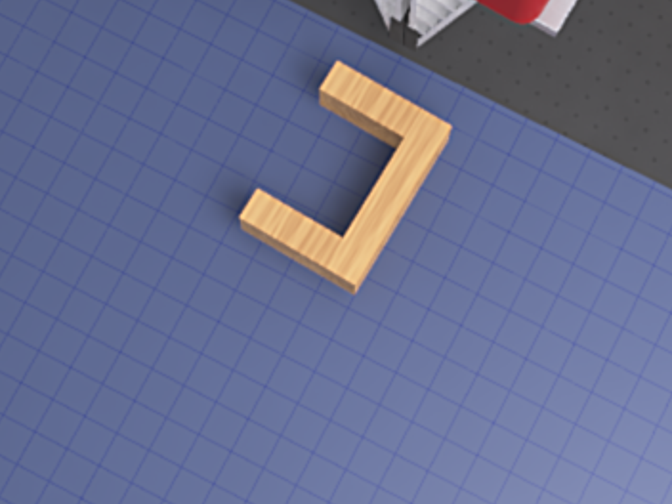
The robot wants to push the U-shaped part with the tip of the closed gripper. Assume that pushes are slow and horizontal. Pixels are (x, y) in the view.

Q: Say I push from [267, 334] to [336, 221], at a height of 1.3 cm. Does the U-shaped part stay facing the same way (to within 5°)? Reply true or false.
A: true
